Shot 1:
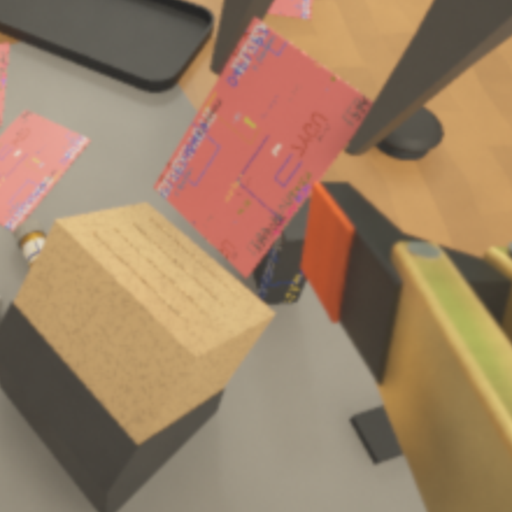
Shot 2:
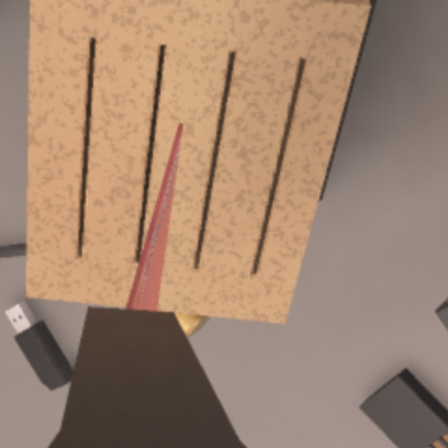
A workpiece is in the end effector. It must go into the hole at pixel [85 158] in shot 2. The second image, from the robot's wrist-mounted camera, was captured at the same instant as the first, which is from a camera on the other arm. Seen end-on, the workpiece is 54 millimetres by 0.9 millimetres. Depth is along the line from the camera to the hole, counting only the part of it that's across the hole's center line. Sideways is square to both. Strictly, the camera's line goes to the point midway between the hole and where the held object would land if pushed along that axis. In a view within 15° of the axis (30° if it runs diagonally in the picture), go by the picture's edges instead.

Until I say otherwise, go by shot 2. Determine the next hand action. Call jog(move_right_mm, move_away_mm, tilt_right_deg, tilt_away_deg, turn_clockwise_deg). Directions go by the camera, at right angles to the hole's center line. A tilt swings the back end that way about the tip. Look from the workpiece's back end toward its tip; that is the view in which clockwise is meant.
jog(-20.0, -4.0, 7, -5, 0)
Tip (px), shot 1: (197, 230)
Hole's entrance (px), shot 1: (138, 274)
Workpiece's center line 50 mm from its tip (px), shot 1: (260, 137)
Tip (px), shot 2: (165, 237)
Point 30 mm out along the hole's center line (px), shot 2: (72, 226)
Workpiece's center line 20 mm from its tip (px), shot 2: (150, 294)
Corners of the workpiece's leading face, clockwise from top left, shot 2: (178, 128), (182, 129), (155, 325), (151, 325)
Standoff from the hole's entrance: 23.4 mm
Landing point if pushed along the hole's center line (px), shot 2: (168, 184)
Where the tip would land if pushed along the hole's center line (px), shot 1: (171, 273)
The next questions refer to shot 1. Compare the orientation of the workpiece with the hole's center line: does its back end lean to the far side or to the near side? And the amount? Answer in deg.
Near side, 8°
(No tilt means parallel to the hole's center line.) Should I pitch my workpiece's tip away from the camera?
No.
